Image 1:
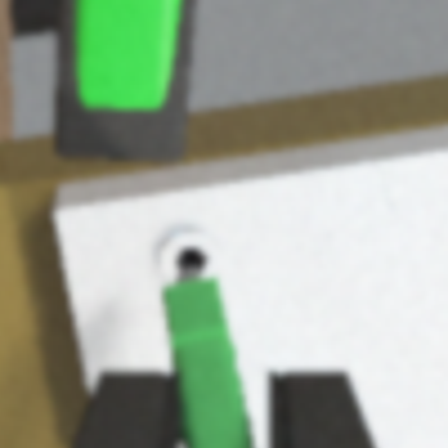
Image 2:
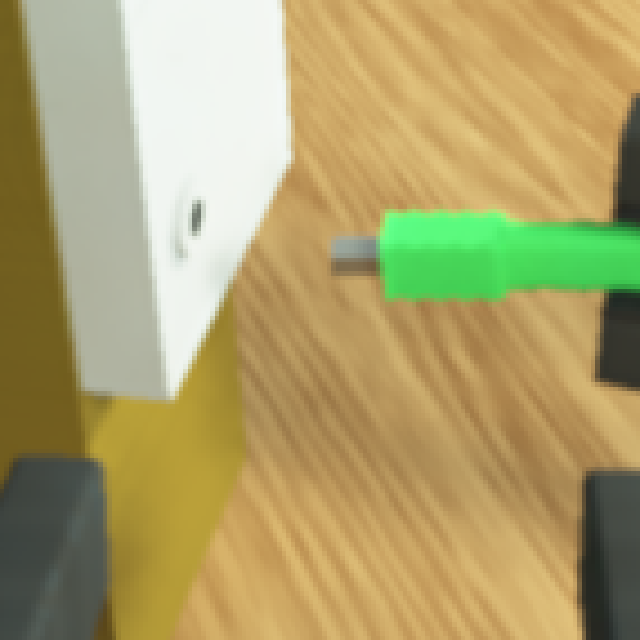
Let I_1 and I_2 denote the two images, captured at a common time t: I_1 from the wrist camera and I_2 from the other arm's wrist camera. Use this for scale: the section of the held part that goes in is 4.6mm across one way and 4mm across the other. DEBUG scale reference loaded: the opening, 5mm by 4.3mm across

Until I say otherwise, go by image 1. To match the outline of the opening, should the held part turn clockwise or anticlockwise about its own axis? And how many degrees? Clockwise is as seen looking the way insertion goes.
Hard to tell from this view: probably between 11° clockwise and 24° anticlockwise. I'd look again from closer, or from another side.
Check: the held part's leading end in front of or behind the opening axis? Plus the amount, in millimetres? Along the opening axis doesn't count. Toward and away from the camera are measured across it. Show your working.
Image 1: tip at (189, 281), opening at (191, 261)
Image 2: tip at (333, 256), opening at (196, 217)
Let g be the gap along the axis, d the offset away from image 1's camera, and s the offset to the right in image 1
s ≈ -0.4 mm
In image 1 it looks 2.6 mm out along the axis: 0.41 g + 0.91 d = 2.6
In image 2 it looks 14.7 mm out along the axis: 0.96 g + 0.26 d - 0.14 s = 14.7
Solving: g = 16.5 mm, d = -4.6 mm
Answer: In front, 4.6 mm
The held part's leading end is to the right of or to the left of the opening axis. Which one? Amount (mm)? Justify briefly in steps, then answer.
Tip at (189, 281), opening at (191, 261)
Gap along the axis ≈ 16.5 mm
Pushed straight in, it lands at (187, 232)
Its miss has a component of 2.9 px to the left
Scale that way ≈ 7.02 px/mm
Offset = 2.9 / 7.02 = 0.4 mm
Answer: Left, 0.4 mm
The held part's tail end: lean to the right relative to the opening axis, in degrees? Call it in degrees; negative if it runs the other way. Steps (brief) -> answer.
Tip at (189, 281)
30 mm back along its center line: (213, 409)
If it were straight, that would be at (192, 393)
The difference has a component of 20.0 px to the right
At about 8.76 px/mm, that's 20.0 / 8.76 = 2.3 mm
Its tail end leans asin(2.3 / 30) = 4° that way, so its tip points to the left
Answer: 4
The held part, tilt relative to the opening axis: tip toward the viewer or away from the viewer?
Toward
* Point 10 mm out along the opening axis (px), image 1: (192, 291)
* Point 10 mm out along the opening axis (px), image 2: (285, 227)
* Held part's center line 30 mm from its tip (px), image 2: (618, 256)
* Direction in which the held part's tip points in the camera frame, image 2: [-0.99, 0.01, 0.12]
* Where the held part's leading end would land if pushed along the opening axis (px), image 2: (184, 240)
